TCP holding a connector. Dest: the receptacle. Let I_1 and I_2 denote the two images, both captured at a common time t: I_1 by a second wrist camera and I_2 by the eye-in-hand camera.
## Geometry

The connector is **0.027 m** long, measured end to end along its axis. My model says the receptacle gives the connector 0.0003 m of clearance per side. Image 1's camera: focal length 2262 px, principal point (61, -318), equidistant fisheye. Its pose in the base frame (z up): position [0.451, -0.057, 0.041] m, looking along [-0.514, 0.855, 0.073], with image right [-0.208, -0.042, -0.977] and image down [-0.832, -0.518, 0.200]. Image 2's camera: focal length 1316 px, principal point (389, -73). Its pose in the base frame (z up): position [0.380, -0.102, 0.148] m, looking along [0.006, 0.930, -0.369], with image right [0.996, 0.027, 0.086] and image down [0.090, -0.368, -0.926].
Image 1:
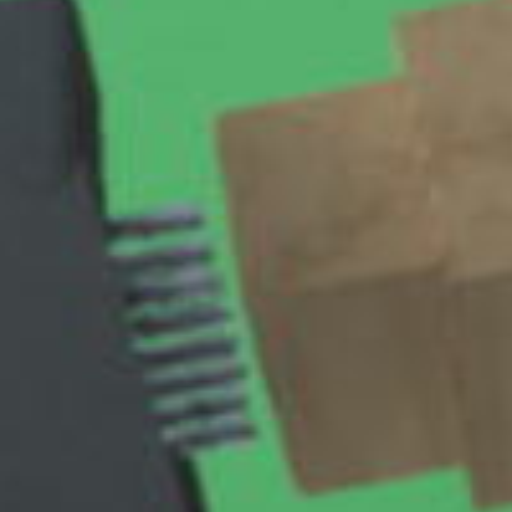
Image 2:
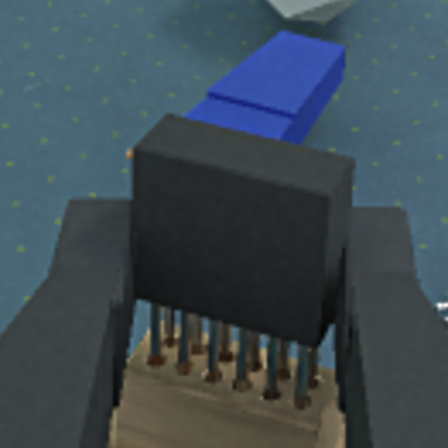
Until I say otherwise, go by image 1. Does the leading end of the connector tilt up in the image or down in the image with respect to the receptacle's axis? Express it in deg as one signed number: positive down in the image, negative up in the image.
0
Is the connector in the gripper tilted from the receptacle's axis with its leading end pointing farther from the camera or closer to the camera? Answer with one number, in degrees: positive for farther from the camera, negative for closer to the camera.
0
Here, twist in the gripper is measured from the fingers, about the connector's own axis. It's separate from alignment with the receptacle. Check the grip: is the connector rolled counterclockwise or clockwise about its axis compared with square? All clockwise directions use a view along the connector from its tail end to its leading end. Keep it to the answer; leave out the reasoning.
Clockwise
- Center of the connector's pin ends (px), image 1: (231, 328)
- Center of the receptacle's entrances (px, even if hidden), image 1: (255, 320)
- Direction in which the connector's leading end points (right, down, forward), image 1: [0.98, -0.20, -0.08]
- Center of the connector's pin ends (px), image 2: (233, 362)
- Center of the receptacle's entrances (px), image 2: (233, 370)
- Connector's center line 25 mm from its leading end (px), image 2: (243, 169)
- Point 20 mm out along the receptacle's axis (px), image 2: (241, 219)
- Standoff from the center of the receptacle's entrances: 1.2 mm
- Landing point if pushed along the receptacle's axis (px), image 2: (233, 371)
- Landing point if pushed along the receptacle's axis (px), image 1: (256, 324)
